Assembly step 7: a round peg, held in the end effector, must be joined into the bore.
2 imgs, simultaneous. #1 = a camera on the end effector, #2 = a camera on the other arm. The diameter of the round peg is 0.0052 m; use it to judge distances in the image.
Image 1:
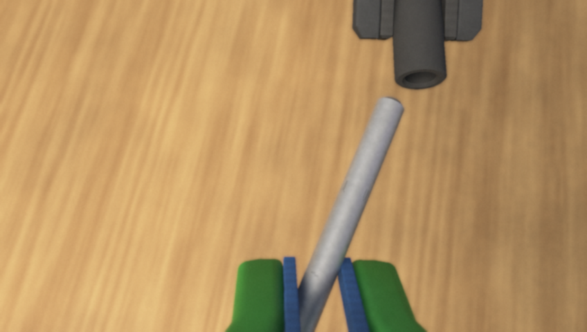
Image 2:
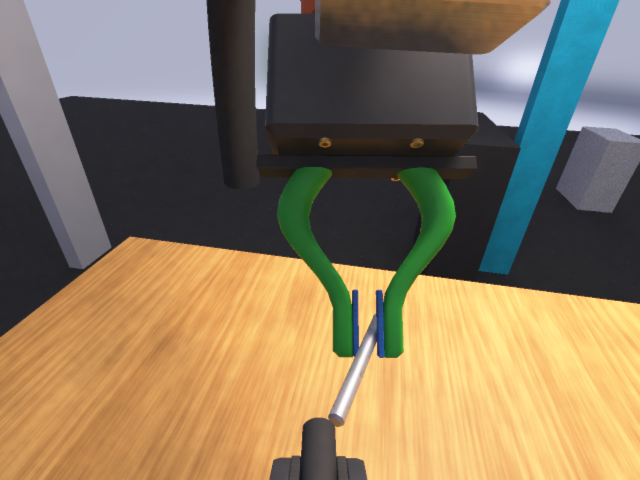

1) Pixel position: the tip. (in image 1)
x=392, y=101
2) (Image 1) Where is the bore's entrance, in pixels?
x=420, y=79
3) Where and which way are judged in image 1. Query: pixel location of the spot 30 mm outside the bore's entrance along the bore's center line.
x=431, y=246
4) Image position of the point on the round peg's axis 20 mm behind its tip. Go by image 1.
x=351, y=199
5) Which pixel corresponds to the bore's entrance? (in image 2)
x=318, y=427
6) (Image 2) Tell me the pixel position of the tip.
x=335, y=422
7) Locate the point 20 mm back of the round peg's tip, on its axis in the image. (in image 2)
x=355, y=373
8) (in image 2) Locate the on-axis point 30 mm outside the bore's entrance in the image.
x=319, y=350
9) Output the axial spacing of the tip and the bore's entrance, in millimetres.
3.3
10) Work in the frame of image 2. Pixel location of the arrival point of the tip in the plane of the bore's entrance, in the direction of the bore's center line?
x=335, y=433
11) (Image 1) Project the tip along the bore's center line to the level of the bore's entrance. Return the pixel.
x=391, y=85
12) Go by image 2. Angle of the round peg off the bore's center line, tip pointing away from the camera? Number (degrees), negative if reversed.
-1
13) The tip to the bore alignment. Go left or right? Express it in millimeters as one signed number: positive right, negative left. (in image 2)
-4.7
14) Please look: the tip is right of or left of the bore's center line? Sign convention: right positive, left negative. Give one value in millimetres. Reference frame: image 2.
4.7
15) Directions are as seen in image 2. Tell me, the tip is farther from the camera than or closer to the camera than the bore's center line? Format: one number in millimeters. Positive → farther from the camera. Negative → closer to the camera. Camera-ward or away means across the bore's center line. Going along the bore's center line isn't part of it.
2.5
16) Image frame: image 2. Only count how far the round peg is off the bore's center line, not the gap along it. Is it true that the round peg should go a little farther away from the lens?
No
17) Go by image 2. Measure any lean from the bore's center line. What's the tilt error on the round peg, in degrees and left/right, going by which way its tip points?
23° left
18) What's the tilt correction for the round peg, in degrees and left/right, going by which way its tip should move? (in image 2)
23° right
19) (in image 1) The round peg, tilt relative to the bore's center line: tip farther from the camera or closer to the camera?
farther
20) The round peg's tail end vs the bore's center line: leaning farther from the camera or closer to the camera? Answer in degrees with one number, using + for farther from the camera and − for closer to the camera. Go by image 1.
-6
